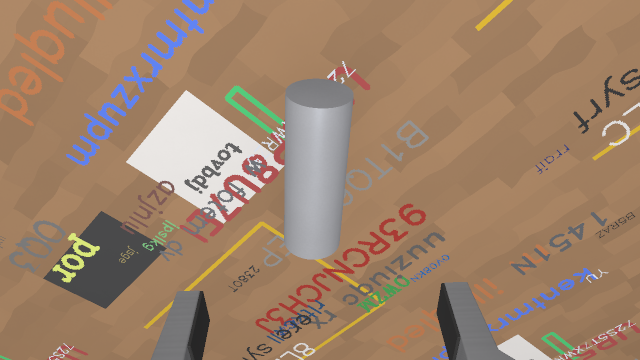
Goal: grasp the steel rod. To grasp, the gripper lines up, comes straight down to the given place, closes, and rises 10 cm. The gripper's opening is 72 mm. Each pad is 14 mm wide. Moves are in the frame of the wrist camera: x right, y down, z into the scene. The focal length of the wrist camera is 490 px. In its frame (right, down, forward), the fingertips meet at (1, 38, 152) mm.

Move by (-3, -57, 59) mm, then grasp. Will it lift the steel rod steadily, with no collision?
Yes.

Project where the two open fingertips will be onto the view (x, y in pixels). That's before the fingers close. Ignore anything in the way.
(230, 137) and (397, 132)

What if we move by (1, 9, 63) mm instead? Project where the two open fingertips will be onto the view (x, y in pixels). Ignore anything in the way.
(242, 290) and (406, 284)

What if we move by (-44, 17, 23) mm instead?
(99, 335) and (300, 329)

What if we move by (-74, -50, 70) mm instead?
(79, 156) and (238, 151)

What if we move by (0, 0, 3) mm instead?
(208, 303) and (436, 295)

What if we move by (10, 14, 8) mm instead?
(242, 343) and (462, 336)

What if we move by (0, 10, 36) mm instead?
(228, 308) and (415, 302)

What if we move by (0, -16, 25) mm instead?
(222, 244) and (422, 238)
